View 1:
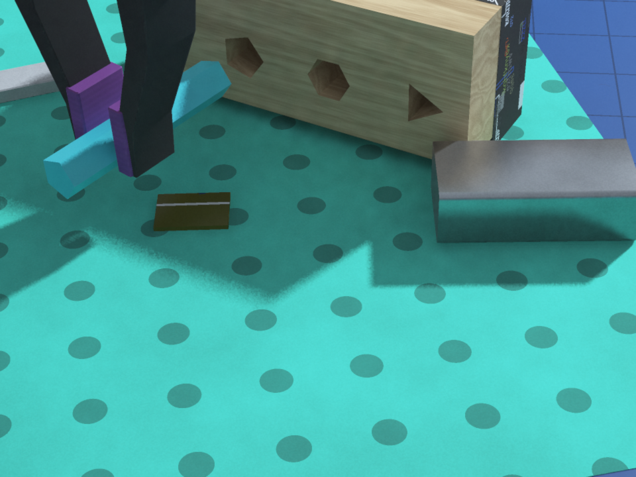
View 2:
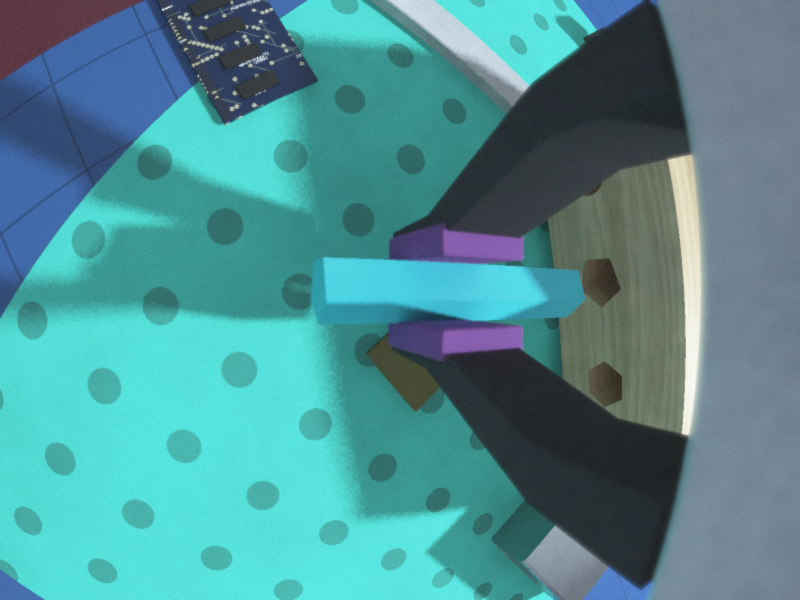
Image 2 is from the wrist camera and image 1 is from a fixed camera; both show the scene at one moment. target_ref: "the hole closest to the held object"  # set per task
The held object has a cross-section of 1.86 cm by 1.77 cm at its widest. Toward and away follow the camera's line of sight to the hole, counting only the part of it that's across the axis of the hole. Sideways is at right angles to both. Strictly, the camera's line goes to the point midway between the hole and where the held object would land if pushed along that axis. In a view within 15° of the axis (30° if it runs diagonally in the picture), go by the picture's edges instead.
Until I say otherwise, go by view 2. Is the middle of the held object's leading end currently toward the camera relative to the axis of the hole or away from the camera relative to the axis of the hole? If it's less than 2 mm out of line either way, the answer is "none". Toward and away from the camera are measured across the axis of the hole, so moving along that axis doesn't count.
none

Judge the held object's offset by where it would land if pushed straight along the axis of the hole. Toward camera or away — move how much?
1.5 mm away from the camera.

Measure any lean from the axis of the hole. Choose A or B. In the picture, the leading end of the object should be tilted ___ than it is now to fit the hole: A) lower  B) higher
B

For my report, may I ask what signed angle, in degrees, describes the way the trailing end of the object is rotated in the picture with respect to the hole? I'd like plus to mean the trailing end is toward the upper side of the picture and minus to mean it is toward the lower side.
+9.3°

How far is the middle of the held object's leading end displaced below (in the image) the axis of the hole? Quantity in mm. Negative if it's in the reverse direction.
1.2

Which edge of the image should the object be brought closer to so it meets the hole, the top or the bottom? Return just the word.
top

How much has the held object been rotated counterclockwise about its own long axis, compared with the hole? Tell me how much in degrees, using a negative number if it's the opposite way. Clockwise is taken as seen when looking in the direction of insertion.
0.0
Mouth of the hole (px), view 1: (242, 56)
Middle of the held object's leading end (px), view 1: (215, 77)
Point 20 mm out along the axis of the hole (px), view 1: (218, 75)
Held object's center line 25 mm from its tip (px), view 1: (176, 102)
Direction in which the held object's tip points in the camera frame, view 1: [0.63, -0.51, 0.58]
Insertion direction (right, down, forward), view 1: [0.50, -0.55, 0.67]
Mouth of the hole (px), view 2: (599, 281)
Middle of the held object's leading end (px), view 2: (567, 291)
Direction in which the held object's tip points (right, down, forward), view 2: [0.91, 0.00, 0.41]
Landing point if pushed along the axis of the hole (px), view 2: (602, 283)
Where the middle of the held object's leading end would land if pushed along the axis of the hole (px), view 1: (244, 53)

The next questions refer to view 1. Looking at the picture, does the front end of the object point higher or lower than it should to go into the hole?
lower

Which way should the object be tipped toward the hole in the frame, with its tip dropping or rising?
rising
